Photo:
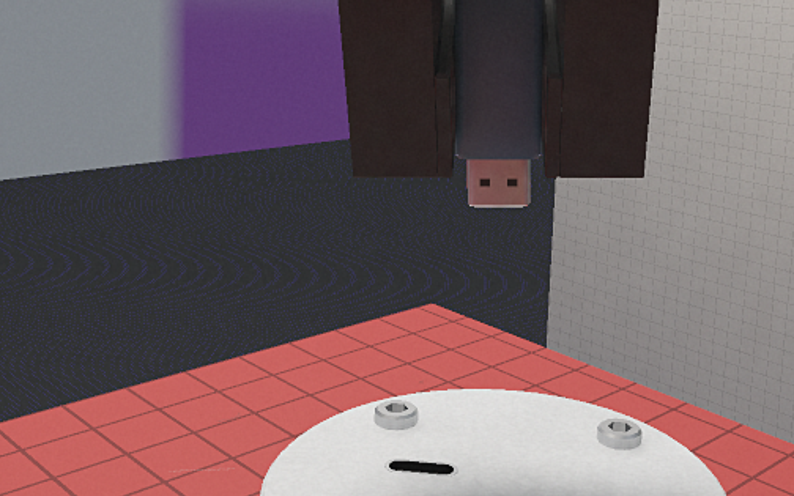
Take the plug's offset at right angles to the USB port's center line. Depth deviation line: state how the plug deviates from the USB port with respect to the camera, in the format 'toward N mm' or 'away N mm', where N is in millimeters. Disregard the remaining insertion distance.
away 4 mm
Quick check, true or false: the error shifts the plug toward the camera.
False
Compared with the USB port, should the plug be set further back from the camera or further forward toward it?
Further forward
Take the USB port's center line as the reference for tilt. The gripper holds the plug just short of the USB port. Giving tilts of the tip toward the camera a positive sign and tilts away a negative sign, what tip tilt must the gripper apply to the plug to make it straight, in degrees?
+2°
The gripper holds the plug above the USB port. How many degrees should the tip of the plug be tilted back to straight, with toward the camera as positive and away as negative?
+2°
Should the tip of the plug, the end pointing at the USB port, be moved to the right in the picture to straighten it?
No
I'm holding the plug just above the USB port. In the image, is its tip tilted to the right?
Yes
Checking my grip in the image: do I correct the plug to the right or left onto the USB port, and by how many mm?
Left, 9 mm
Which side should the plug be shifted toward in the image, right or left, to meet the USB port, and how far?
Left, 9 mm
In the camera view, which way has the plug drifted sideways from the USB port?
To the right
